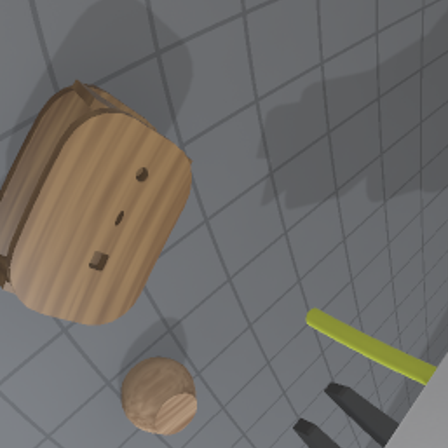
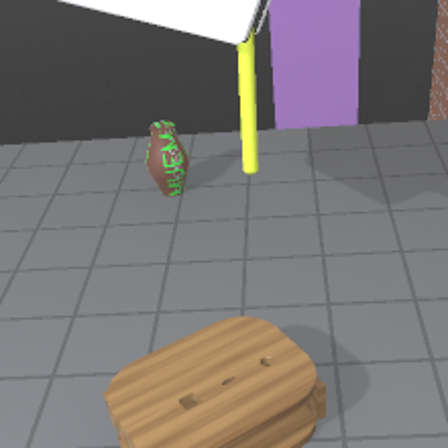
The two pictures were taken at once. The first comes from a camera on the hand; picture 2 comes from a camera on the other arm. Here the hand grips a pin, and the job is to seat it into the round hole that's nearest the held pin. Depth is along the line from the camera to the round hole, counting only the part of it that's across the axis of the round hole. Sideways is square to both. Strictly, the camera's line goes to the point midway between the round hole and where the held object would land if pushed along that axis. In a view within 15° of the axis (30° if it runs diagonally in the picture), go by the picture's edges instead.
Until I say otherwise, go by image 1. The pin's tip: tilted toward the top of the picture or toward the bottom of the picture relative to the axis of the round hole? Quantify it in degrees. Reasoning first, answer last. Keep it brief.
Tip at (310, 315)
30 mm back along its center line: (419, 370)
If it were straight, that would be at (419, 385)
The difference has a component of 12.5 px toward the top of the picture
At about 4.66 px/mm, that's 12.5 / 4.66 = 2.7 mm
Its back end leans asin(2.7 / 30) = 5° that way, so its tip points toward the bottom of the picture
Answer: 5° down

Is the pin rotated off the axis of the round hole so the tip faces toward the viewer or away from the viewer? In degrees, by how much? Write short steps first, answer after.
If it were straight, the pin would be seen about 61° from end-on
It's seen about 53° from end-on
Its back end leans 61 - 53 = 8° toward the viewer, so its tip points away from the viewer
Answer: 8° away
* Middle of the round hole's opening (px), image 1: (142, 174)
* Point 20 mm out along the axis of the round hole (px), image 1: (175, 205)
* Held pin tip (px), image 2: (250, 172)
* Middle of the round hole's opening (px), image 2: (266, 361)
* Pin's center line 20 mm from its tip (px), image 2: (248, 103)
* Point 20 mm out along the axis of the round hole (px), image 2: (263, 318)
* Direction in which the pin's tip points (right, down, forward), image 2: [0.03, 0.89, 0.46]
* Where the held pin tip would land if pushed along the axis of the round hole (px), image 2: (266, 361)
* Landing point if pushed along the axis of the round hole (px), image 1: (142, 174)

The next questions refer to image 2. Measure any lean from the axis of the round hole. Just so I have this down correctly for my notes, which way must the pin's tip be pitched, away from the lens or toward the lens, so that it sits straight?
Away

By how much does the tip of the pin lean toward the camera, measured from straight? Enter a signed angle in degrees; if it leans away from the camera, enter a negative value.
9°
